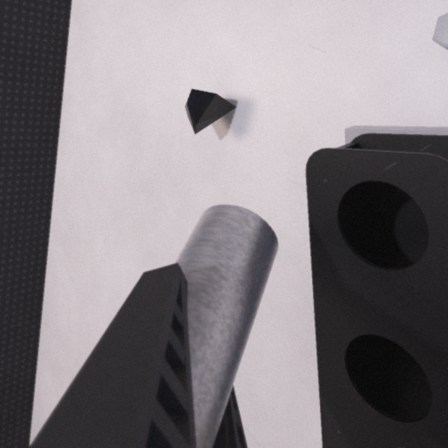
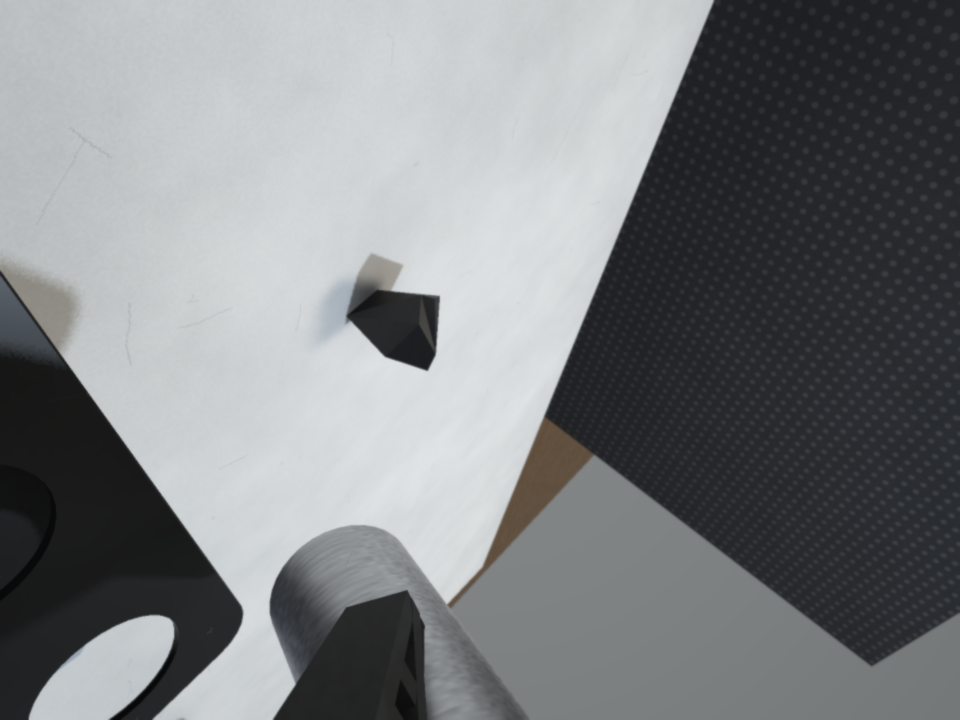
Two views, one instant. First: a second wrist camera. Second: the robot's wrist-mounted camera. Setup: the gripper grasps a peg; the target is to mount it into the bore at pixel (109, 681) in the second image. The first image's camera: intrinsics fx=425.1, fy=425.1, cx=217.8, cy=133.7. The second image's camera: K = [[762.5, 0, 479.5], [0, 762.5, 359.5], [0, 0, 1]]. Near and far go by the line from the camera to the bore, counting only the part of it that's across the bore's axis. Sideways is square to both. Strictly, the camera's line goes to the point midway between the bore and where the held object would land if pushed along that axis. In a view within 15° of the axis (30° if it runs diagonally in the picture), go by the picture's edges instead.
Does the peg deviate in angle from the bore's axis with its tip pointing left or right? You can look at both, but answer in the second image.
Right

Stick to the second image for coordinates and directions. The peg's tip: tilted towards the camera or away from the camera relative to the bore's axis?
Away

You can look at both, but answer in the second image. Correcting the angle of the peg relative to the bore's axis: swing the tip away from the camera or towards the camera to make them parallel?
Towards

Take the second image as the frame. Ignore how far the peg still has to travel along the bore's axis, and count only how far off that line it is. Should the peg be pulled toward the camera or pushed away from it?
pushed

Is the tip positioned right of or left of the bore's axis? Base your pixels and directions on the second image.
Right

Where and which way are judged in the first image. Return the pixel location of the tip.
(239, 231)

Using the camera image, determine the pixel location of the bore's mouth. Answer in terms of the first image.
(379, 225)

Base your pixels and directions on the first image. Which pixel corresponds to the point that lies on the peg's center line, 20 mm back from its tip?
(217, 281)

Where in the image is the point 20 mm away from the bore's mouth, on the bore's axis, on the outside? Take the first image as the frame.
(348, 249)

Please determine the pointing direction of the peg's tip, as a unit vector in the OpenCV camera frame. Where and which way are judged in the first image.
[0.36, -0.56, 0.75]

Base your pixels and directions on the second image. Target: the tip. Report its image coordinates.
(340, 584)

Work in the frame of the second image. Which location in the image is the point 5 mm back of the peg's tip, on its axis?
(348, 600)

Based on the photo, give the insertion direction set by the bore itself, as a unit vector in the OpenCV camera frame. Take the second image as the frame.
[-0.76, -0.47, 0.45]

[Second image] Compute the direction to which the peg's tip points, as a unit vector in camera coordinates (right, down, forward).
[-0.46, -0.30, 0.84]

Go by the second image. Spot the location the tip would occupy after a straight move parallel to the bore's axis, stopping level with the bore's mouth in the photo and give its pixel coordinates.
(272, 524)

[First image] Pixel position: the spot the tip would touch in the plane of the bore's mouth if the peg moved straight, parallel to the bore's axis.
(275, 213)
